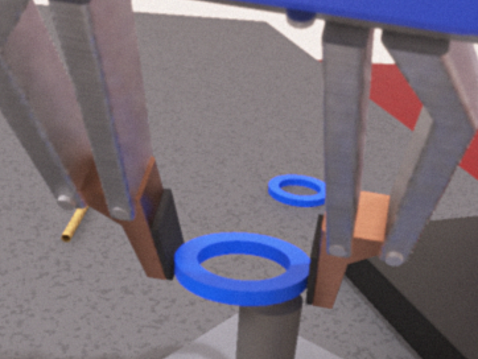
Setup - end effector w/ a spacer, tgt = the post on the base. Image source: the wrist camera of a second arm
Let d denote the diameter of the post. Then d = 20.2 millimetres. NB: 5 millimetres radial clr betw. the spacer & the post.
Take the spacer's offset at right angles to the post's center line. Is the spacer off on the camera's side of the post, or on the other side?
the other side

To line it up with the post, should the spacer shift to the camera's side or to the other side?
the camera's side

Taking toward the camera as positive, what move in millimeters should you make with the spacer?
9 mm

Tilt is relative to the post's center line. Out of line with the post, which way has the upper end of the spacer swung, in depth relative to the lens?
Away from the lens

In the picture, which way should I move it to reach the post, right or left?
right

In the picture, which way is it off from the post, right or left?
left
